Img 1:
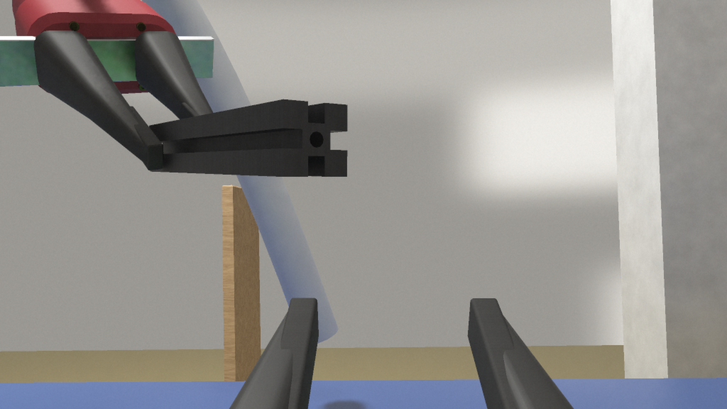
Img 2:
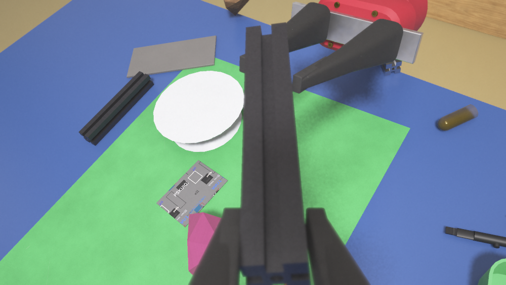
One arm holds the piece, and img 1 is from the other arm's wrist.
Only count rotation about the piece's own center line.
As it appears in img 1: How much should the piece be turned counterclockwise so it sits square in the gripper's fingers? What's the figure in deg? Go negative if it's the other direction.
+8
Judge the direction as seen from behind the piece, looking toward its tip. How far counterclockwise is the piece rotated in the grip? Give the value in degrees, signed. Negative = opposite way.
+8
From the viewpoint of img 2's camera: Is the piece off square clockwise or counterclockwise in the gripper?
Counterclockwise
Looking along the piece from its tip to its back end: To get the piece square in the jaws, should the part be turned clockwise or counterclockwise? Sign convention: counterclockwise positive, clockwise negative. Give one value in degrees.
+8
